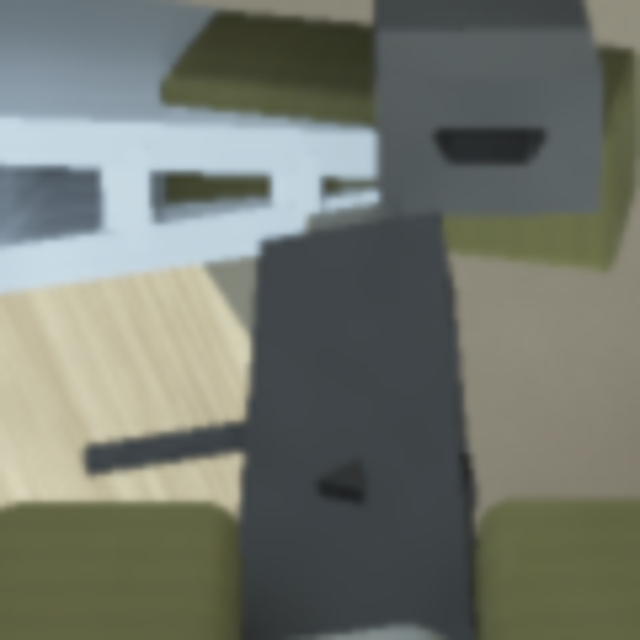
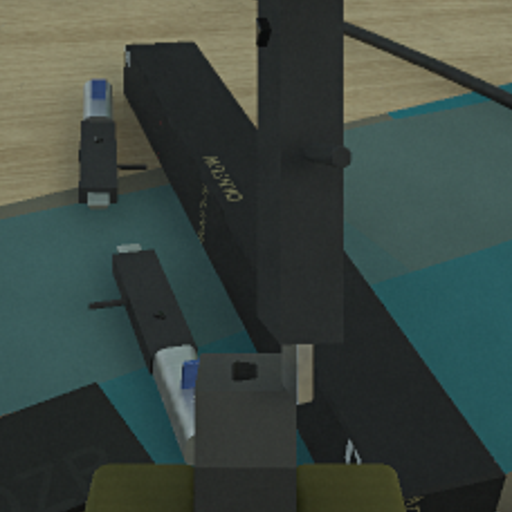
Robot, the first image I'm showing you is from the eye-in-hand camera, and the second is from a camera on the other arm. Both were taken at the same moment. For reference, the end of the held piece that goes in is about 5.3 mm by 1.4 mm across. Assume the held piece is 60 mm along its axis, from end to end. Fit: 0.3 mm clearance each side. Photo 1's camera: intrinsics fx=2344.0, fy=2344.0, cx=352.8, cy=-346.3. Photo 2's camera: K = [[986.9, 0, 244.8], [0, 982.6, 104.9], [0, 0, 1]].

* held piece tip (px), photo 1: [356, 218]
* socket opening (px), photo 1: [489, 146]
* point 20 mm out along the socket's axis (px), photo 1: [516, 352]
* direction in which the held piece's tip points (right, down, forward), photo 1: [0.00, -0.25, 0.97]
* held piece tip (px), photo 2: [298, 393]
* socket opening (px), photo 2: [245, 370]
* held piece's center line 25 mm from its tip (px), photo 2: [298, 63]
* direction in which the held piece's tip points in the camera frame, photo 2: [0.00, 1.00, 0.00]
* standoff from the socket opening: 0.2 mm
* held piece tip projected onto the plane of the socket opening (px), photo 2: [298, 395]
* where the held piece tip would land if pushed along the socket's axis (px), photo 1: [356, 216]
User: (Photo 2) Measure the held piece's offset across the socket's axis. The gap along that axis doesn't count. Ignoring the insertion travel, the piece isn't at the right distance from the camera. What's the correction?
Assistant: Move it farther from the camera.
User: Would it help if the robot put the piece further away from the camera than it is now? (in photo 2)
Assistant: Yes
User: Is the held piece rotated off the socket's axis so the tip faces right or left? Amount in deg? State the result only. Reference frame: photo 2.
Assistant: 0°
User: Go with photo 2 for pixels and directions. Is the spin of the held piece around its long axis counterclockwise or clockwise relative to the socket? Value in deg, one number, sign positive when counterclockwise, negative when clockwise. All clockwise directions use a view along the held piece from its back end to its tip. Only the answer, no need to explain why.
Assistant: 10
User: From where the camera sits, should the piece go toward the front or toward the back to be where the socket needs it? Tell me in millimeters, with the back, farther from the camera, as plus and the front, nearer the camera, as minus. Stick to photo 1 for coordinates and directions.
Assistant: -3.6 mm
